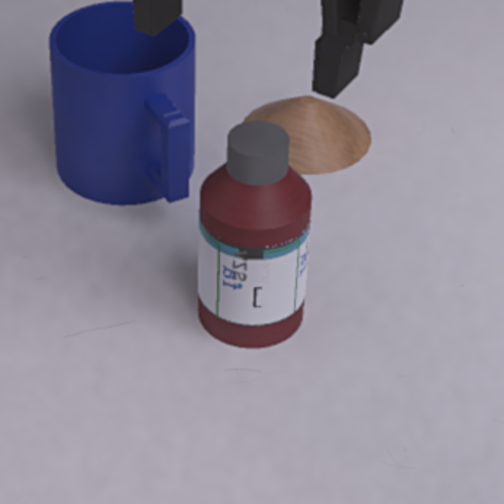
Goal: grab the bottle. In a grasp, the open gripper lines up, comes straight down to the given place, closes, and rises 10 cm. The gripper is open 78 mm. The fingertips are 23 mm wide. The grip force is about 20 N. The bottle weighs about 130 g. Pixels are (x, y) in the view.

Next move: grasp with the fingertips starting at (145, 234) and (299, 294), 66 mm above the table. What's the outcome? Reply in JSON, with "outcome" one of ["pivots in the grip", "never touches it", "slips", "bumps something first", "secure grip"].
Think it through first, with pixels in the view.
Way in: clear.
Between the pads: nothing. They close 5 mm to the side of it.
Answer: {"outcome": "never touches it"}
